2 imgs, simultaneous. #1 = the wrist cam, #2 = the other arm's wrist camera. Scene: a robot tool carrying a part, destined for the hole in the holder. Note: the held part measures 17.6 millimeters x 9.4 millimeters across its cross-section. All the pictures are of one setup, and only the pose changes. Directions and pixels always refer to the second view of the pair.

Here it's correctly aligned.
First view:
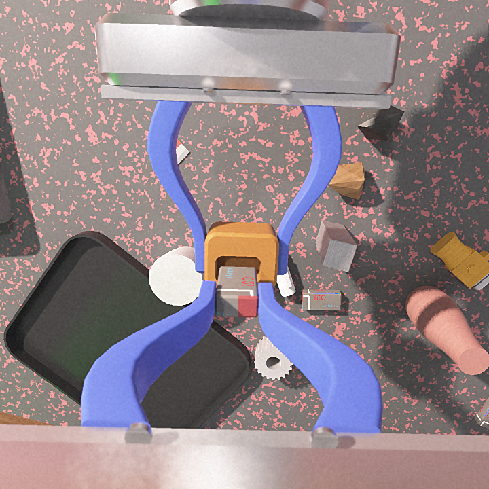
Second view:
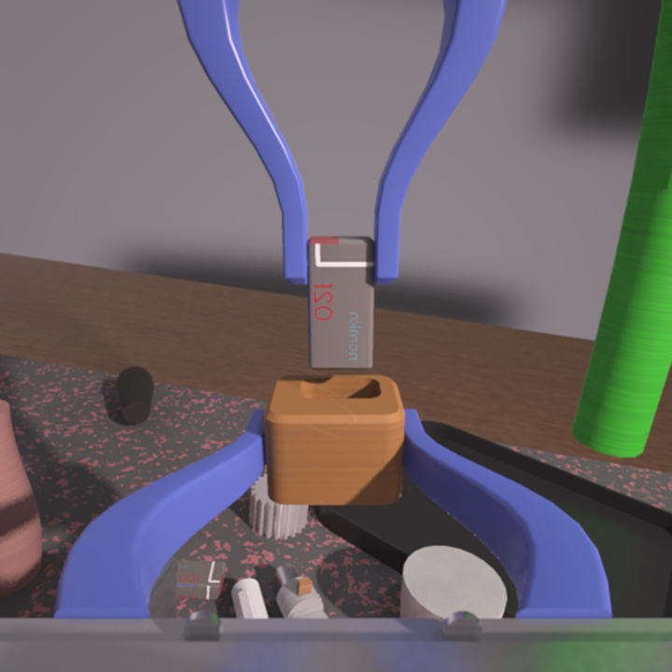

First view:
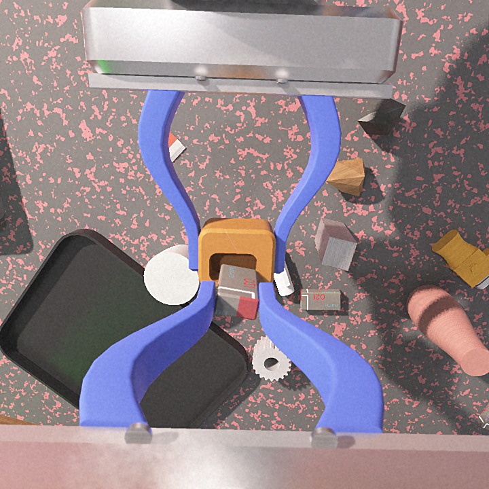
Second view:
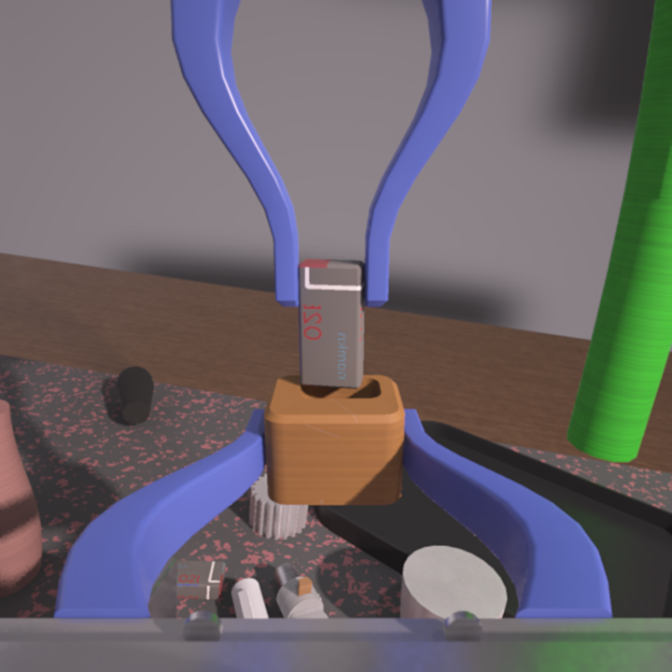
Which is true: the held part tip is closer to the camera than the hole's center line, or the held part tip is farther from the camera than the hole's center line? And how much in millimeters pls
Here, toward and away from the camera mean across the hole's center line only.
3.6 mm farther
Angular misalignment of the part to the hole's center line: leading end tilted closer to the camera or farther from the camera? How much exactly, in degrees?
0°
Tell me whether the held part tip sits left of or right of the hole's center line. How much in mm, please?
2.4 mm left
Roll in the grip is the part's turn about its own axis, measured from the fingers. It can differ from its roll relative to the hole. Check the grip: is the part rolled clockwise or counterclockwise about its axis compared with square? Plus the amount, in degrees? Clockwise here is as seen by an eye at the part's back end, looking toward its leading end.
9° clockwise
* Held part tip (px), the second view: (332, 382)
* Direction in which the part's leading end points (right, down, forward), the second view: [0.00, 0.95, 0.30]

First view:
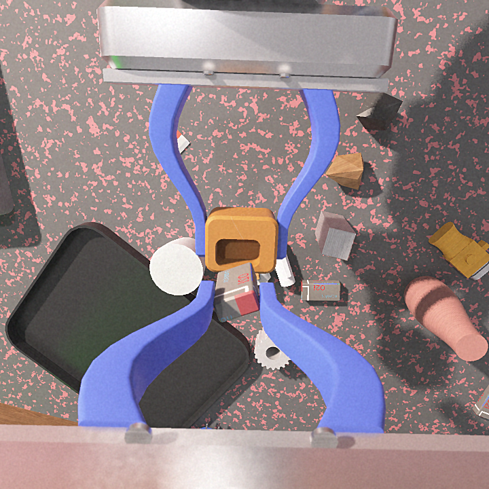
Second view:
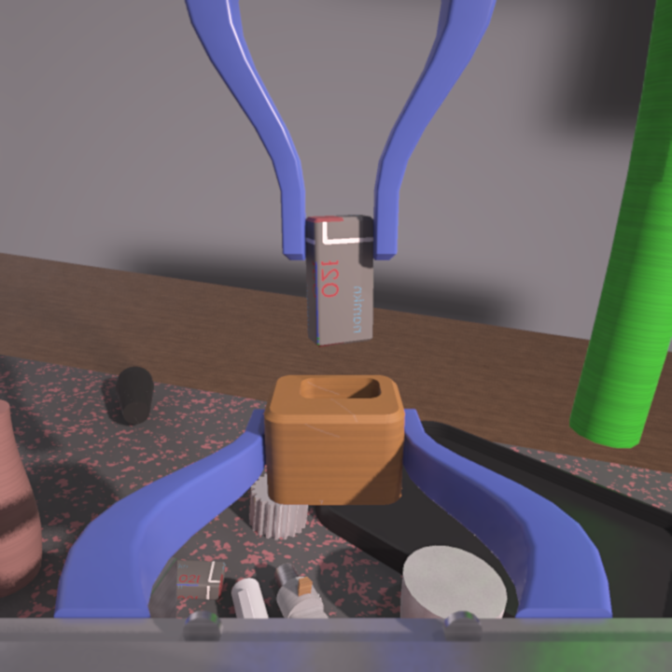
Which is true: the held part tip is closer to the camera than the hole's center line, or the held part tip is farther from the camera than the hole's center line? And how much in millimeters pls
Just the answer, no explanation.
7.5 mm farther
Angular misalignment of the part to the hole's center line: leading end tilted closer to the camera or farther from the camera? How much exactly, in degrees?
0°
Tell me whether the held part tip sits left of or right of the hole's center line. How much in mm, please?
0.1 mm left
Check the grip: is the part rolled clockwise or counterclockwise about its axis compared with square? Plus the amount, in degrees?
21° counterclockwise
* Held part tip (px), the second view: (340, 340)
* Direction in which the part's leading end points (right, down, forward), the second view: [0.01, 0.95, 0.30]

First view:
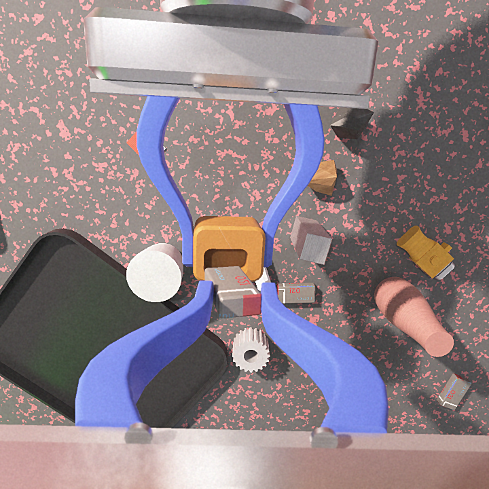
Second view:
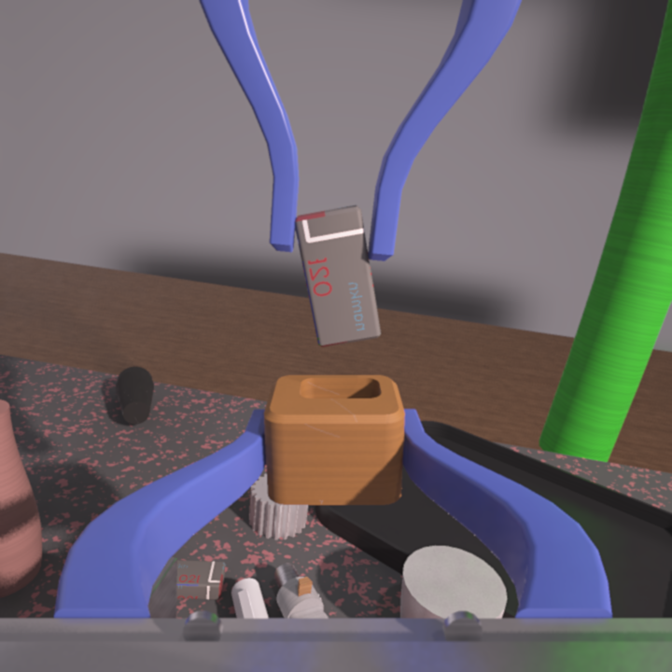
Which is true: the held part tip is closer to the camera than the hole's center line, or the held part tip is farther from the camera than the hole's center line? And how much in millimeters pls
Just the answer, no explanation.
1.8 mm farther
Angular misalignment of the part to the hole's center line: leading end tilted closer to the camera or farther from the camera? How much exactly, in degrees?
0°
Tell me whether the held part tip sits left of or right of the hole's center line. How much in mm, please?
2.5 mm right
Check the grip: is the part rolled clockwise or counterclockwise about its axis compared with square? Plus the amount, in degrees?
0°
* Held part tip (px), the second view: (349, 338)
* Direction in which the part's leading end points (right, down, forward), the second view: [0.17, 0.94, 0.30]

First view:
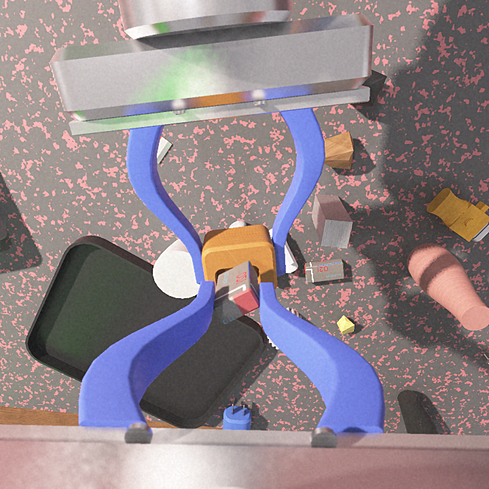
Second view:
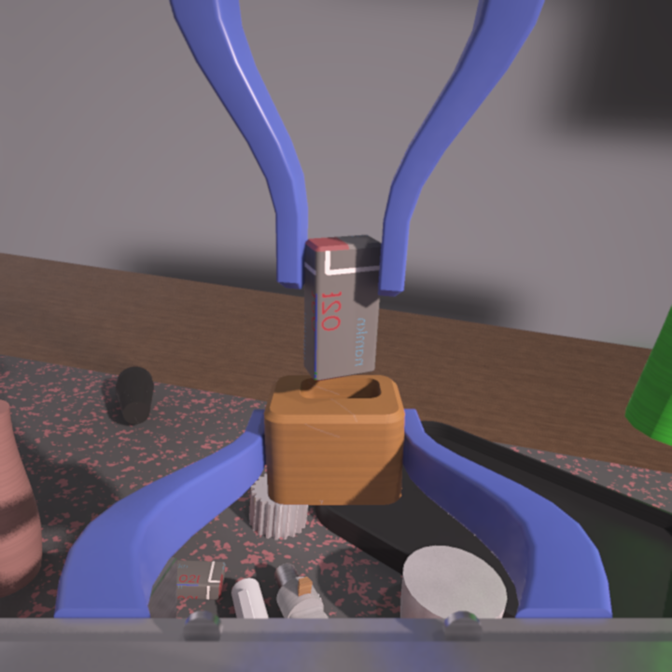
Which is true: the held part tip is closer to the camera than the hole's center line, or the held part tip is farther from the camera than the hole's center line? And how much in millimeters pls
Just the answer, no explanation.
7.1 mm closer
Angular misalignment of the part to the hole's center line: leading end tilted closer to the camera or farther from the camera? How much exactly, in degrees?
7° farther
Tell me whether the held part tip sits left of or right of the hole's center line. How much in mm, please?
0.4 mm left
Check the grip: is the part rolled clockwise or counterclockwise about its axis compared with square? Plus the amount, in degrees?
30° counterclockwise
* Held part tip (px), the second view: (339, 370)
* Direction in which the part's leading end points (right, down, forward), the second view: [-0.03, 0.91, 0.42]

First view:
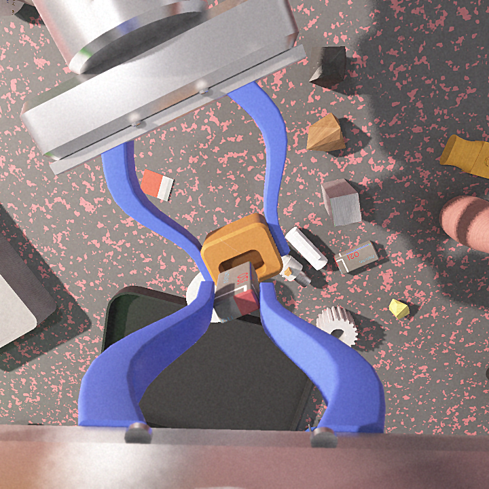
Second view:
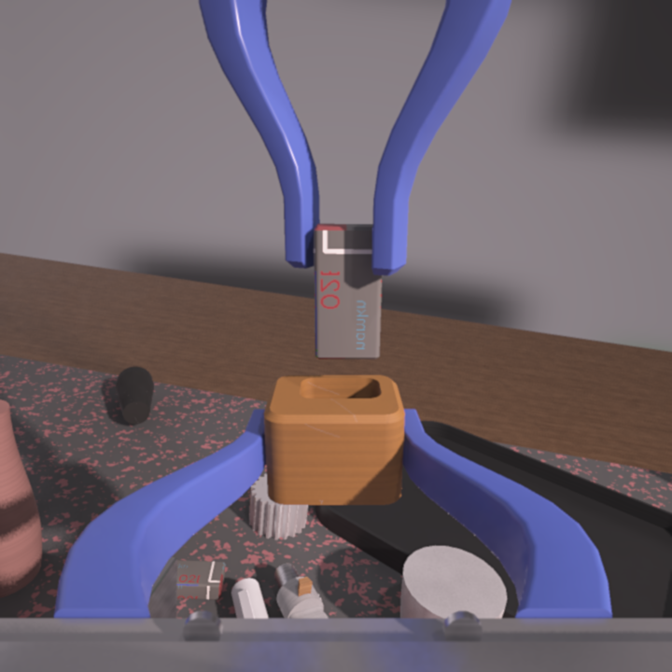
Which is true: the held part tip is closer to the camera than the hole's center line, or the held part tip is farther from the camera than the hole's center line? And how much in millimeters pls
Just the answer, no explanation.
1.0 mm closer
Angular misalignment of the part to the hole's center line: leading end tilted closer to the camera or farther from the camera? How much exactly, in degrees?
0°
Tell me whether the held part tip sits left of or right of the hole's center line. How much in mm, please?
1.8 mm right
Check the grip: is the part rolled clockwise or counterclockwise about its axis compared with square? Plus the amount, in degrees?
26° counterclockwise
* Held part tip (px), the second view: (346, 354)
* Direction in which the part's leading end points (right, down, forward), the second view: [0.00, 0.95, 0.30]
